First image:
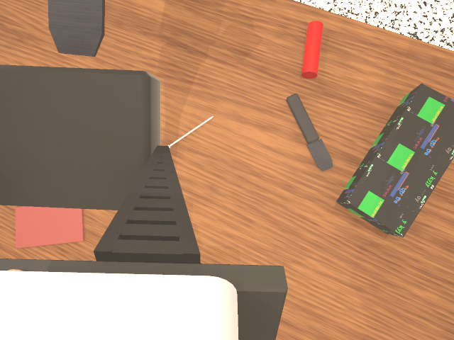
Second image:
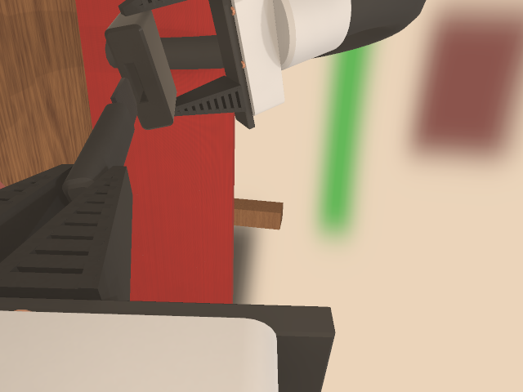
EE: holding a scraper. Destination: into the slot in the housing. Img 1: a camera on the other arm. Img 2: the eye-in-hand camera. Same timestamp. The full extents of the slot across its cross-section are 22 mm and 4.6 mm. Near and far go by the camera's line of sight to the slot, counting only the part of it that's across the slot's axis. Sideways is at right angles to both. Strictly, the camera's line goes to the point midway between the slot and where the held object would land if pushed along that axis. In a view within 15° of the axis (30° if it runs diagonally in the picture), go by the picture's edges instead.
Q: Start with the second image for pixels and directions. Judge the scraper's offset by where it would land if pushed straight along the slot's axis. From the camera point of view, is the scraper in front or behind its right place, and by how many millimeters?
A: Behind, 2.5 mm
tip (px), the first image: (76, 54)
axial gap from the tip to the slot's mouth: 6.4 mm
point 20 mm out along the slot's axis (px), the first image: (75, 13)
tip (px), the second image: (131, 91)
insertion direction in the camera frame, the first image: [-0.04, 0.98, 0.18]
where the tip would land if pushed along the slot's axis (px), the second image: (133, 86)
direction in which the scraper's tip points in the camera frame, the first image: [-0.10, 0.97, 0.22]
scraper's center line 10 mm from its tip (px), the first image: (76, 25)
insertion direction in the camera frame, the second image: [-0.15, -0.63, 0.76]
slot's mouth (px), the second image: (136, 83)
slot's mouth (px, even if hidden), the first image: (78, 72)
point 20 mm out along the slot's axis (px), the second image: (131, 98)
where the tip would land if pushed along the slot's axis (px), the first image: (77, 73)
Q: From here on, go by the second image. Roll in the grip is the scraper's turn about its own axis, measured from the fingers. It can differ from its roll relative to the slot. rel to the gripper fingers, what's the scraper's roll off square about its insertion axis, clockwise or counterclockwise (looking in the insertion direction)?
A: counterclockwise
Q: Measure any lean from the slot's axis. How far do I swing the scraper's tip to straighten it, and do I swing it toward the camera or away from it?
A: 4°, toward the camera
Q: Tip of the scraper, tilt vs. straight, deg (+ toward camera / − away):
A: -4°
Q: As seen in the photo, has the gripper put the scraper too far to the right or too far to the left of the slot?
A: It has put it too far to the left.
